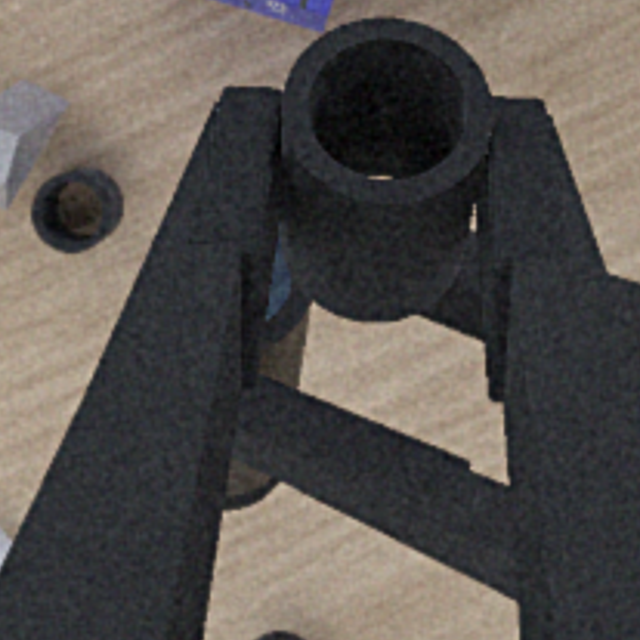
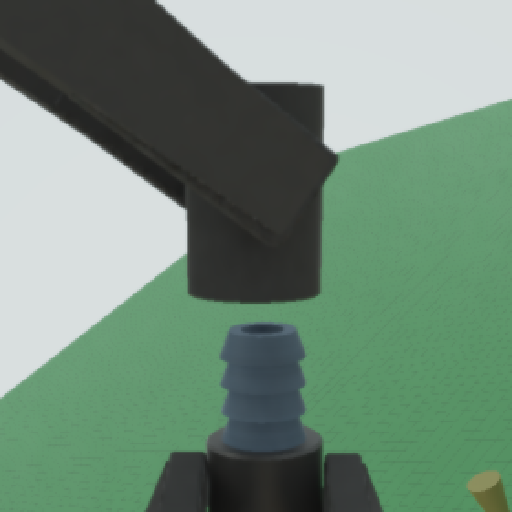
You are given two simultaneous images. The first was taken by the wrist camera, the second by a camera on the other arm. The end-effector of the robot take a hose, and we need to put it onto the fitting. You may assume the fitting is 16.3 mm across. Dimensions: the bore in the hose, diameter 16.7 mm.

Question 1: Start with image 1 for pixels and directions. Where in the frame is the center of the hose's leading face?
(372, 237)
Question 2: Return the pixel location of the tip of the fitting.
(236, 212)
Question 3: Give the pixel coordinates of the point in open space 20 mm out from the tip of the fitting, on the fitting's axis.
(238, 145)
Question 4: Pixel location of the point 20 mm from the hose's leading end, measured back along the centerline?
(381, 162)
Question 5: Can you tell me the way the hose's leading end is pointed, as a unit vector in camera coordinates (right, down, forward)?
[0.00, 0.53, 0.85]
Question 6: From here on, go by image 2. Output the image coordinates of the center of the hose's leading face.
(254, 293)
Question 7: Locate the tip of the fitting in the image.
(262, 329)
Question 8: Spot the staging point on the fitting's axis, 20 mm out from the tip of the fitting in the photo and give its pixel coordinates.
(260, 220)
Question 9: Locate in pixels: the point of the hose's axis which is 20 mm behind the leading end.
(254, 169)
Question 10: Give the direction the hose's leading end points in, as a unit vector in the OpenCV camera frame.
[0.00, 0.96, 0.28]
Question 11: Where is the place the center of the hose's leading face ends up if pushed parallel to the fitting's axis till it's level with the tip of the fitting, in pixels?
(255, 352)
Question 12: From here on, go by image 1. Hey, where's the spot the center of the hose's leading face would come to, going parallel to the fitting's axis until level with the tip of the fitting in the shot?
(365, 268)
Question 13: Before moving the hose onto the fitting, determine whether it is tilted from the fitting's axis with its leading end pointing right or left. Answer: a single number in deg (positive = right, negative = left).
2
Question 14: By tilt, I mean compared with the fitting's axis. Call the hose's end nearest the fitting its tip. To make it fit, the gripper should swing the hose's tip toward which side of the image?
Left
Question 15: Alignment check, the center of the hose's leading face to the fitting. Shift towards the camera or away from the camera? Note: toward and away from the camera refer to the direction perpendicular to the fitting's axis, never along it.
Away
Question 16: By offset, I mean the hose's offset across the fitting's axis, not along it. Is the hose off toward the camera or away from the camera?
toward the camera
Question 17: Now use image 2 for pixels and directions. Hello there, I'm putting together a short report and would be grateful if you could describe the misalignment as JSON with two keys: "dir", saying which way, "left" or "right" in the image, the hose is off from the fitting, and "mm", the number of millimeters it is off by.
{"dir": "left", "mm": 1.4}
